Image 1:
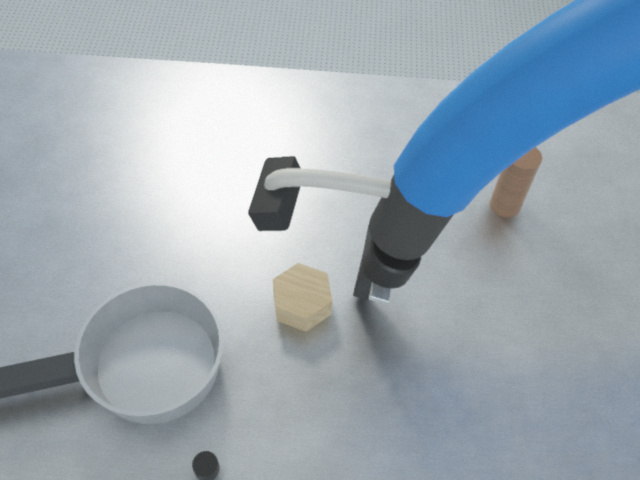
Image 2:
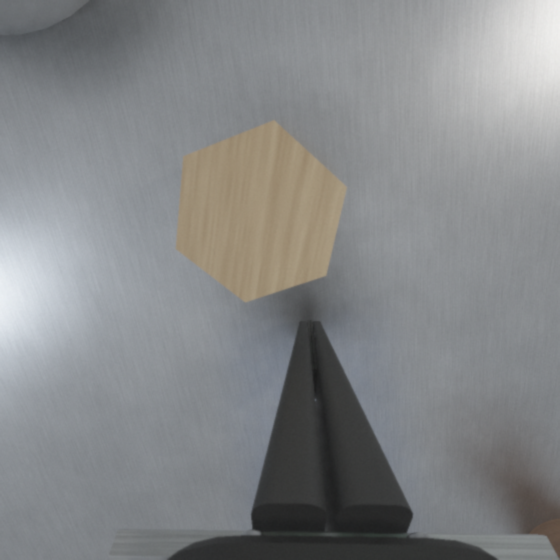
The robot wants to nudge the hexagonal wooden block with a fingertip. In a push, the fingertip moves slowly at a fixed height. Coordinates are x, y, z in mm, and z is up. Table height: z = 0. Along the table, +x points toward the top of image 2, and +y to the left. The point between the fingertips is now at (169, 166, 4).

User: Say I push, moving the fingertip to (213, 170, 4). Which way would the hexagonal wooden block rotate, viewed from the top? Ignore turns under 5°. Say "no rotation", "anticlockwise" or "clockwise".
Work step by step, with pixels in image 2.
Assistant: The push goes from (309, 332) to (303, 233).
In image 2, it goes mostly up.
The center of mass is at (261, 213). Projected to the push's height, it's at (262, 209).
The push's line passes right of the center of mass.
Pushing up, right of the center of mass, turns it counterclockwise.
Answer: anticlockwise

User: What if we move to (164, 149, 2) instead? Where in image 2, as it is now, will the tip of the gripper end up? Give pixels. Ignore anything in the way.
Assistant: (346, 339)

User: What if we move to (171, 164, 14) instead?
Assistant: (316, 339)

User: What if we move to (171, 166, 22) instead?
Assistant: (312, 349)
